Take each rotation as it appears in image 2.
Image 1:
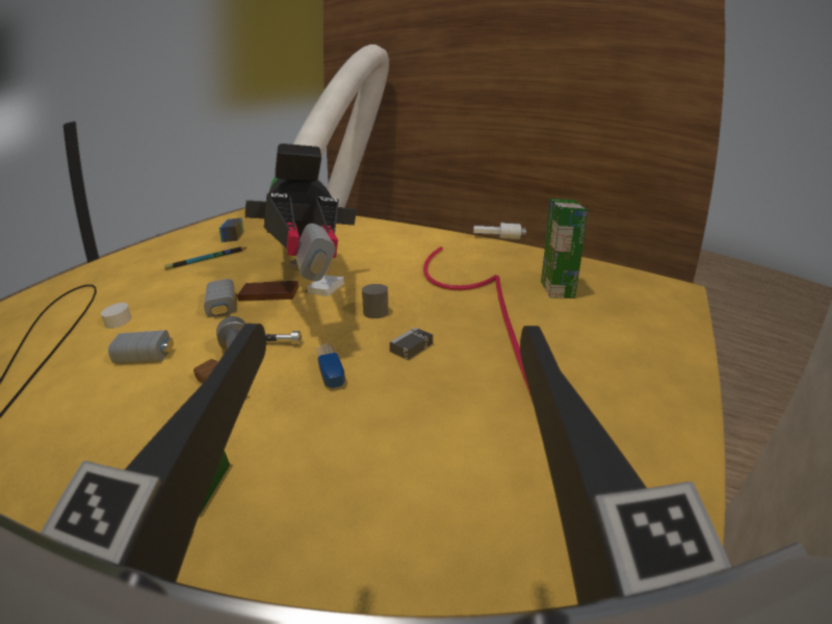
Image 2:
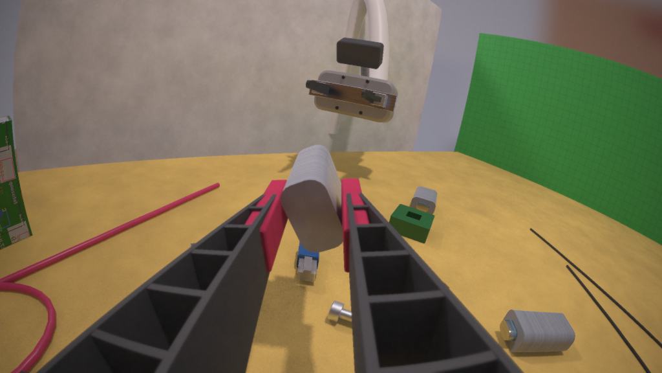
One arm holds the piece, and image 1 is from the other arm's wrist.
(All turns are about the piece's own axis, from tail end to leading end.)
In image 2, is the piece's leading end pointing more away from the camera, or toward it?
Away

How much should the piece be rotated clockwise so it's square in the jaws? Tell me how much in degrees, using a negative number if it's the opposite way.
19

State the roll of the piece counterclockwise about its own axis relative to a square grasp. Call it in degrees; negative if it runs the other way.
19
